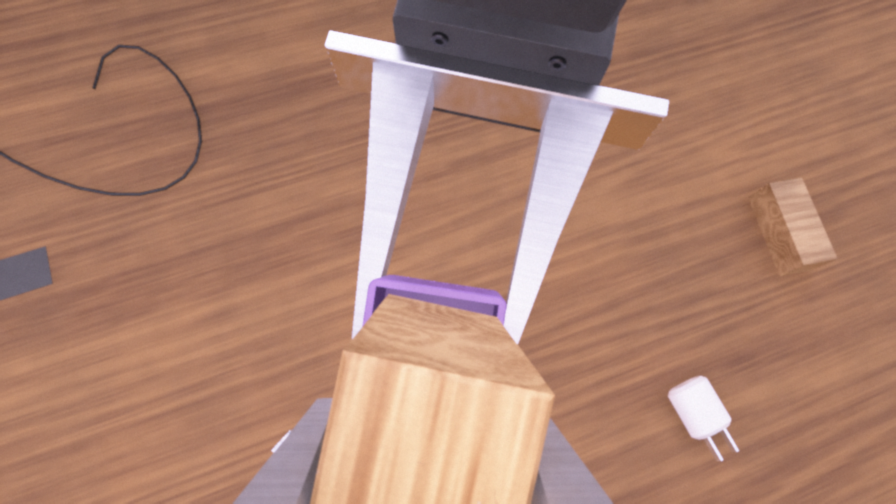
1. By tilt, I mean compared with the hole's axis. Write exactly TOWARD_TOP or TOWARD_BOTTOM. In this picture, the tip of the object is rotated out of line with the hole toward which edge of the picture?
TOWARD_TOP
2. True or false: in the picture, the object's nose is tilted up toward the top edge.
True
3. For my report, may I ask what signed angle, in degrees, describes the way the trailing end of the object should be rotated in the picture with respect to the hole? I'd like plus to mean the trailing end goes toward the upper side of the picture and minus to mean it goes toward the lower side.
+2°
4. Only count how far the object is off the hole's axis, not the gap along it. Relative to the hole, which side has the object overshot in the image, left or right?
Right
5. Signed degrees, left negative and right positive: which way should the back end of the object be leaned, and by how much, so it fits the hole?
-3°
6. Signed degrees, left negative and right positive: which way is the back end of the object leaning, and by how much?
+3°
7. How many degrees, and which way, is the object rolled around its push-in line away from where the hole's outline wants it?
4° clockwise.
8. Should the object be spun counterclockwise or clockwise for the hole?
Counterclockwise
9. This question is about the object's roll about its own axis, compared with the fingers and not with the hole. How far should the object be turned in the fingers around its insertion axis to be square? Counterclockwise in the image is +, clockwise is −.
12°
